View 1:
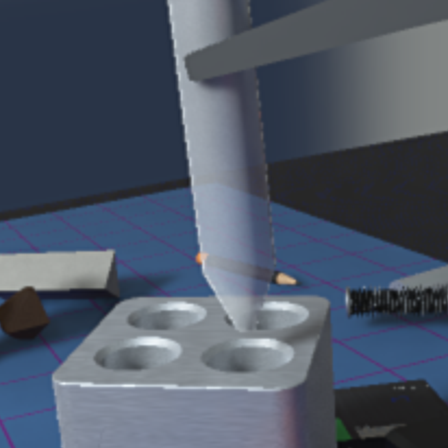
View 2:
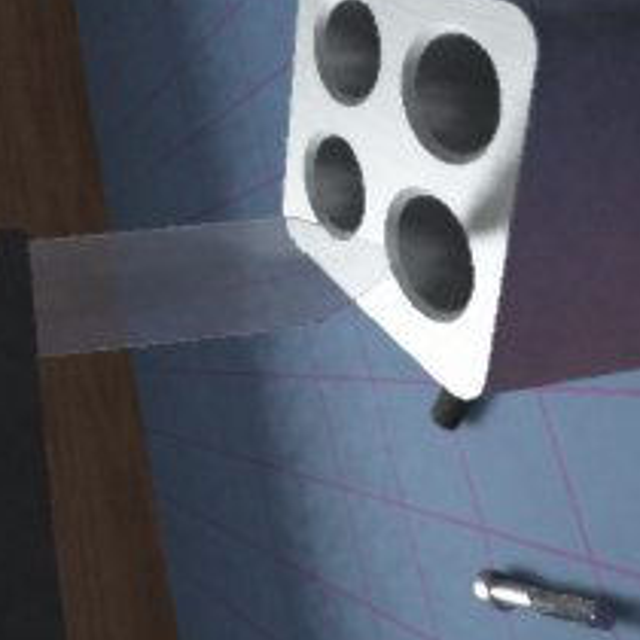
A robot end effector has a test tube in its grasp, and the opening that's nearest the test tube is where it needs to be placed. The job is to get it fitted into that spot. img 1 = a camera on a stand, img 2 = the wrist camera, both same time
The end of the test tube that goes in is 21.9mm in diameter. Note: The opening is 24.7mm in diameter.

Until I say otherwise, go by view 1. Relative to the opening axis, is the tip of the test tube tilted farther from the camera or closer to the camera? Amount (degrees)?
Closer, 1°
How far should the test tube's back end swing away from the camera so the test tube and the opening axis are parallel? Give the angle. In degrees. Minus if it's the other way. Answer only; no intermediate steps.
-1
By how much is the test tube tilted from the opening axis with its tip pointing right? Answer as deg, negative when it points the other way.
2
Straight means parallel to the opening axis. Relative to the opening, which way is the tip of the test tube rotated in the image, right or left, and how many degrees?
Right, 2 degrees
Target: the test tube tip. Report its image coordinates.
(246, 329)
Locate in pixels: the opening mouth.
(247, 354)
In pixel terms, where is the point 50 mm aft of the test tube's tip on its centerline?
(227, 167)
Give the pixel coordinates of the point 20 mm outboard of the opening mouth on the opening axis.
(242, 293)
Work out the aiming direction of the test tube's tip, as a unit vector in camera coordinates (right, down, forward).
[0.16, 0.94, 0.29]
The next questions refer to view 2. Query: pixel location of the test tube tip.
(390, 260)
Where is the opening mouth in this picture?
(425, 253)
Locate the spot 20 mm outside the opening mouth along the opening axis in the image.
(339, 265)
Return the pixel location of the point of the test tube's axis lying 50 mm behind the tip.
(160, 284)
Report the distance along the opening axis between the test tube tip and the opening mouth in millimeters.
9 mm
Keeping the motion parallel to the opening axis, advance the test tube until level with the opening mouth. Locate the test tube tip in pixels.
(426, 255)
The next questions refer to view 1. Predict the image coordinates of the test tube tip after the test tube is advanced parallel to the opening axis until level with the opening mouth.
(248, 355)
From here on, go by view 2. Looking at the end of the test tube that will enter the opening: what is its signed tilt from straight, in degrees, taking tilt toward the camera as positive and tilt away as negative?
2°
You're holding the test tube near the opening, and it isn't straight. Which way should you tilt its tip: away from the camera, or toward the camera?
away
